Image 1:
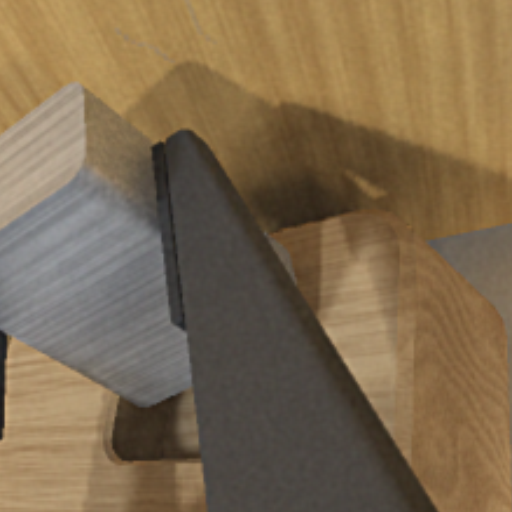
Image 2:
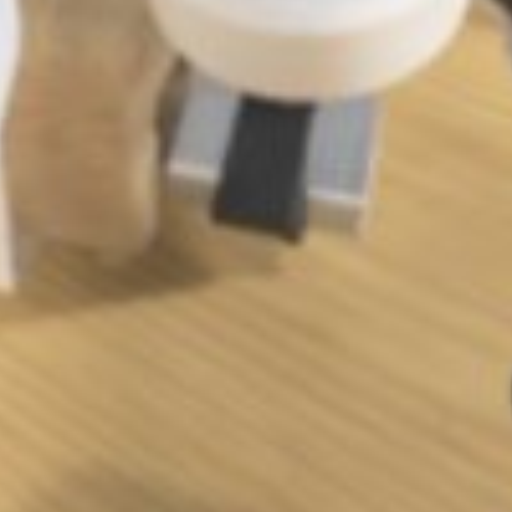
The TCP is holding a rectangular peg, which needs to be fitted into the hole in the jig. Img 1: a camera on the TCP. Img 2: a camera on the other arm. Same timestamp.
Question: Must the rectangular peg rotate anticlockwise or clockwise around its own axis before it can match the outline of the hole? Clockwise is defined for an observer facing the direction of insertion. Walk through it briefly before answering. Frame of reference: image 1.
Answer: Across its leading end, its midline runs from (130, 366) to (296, 283)
Matched to the hole, that would run from (131, 340) to (298, 312)
So it's rolled about 18° anticlockwise
So: clockwise
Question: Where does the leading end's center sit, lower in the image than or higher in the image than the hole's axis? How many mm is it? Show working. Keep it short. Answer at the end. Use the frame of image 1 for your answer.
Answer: Leading end at (208, 327), hole at (196, 391)
Gap along the axis ≈ 3.6 mm
Pushed straight in, it lands at (222, 337)
Its miss has a component of 59.7 px toward the top of the picture
Scale that way ≈ 6.54 px/mm
Offset = 59.7 / 6.54 = 9.1 mm
So: higher, 9.1 mm
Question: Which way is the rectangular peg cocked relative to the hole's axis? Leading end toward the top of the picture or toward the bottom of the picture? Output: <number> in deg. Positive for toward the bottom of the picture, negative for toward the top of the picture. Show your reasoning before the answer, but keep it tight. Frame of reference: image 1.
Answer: Leading end at (208, 327)
30 mm back along its center line: (71, 236)
If it were straight, that would be at (71, 236)
The difference has a component of 0.0 px toward the top of the picture
At about 7.46 px/mm, that's 0.0 / 7.46 = 0.0 mm
Its tail end leans asin(0.0 / 30) = 0° that way
So: 0
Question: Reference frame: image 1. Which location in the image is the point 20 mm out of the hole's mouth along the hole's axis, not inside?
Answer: (108, 338)
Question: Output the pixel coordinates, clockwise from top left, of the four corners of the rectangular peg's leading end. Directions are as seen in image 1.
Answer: (126, 323), (285, 237), (308, 332), (133, 413)
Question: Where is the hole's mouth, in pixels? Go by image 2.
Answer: (176, 93)
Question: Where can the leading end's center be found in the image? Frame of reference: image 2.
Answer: (187, 132)
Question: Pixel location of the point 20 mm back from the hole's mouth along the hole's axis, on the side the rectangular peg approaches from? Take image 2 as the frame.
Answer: (258, 107)
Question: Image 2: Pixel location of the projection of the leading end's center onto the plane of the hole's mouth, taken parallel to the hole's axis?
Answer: (172, 130)
